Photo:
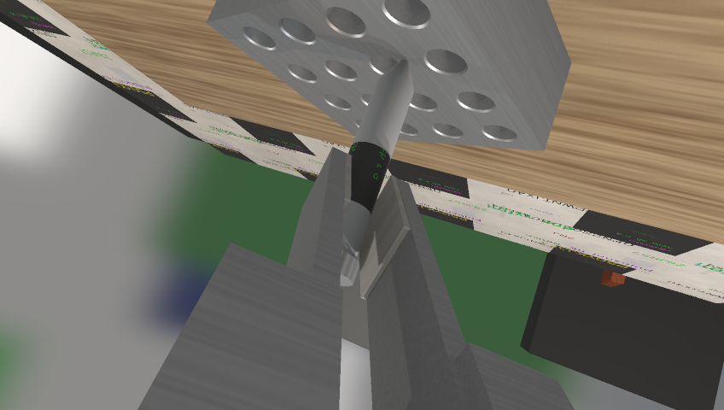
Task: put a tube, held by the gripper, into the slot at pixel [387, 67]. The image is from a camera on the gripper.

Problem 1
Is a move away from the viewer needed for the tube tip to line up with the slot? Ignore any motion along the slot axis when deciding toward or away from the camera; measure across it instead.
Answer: yes
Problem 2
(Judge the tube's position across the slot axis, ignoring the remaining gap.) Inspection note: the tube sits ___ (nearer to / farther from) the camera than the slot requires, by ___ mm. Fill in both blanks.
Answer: Nearer to, 10.8 mm
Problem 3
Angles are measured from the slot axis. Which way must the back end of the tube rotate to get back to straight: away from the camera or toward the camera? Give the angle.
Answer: Away from the camera, 15°
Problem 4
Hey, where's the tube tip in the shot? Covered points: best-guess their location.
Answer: (404, 62)
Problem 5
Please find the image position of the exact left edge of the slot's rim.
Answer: (370, 60)
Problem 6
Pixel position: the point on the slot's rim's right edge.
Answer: (404, 74)
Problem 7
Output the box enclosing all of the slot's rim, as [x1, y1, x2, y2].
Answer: [369, 56, 404, 77]
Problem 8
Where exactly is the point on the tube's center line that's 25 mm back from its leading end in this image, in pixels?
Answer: (383, 120)
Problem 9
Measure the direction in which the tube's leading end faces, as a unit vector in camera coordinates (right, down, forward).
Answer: [0.31, -0.86, 0.40]
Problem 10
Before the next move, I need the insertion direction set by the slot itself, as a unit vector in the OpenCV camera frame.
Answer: [0.35, -0.93, 0.15]
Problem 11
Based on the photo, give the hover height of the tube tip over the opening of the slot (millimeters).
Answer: 1.6 mm
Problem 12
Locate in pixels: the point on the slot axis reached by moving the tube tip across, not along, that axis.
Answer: (385, 71)
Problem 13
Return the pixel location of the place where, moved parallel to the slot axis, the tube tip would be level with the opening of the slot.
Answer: (406, 58)
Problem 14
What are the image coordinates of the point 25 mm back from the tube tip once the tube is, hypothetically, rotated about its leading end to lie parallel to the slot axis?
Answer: (379, 129)
